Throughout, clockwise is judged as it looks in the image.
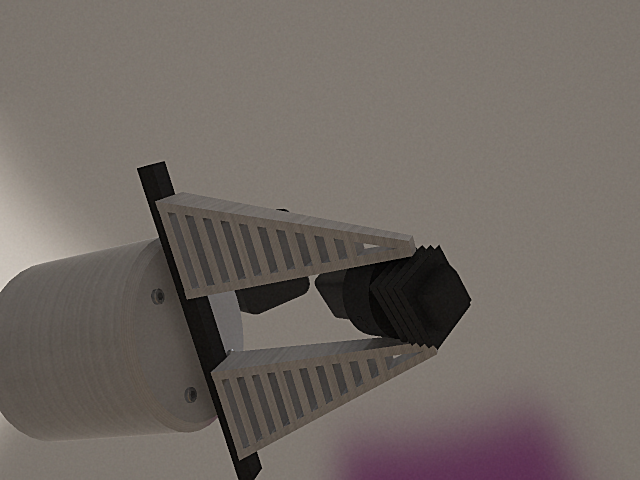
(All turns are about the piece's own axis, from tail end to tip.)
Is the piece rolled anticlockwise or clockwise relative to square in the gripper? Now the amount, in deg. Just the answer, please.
Anticlockwise, 19 degrees
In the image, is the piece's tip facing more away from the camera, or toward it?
Toward
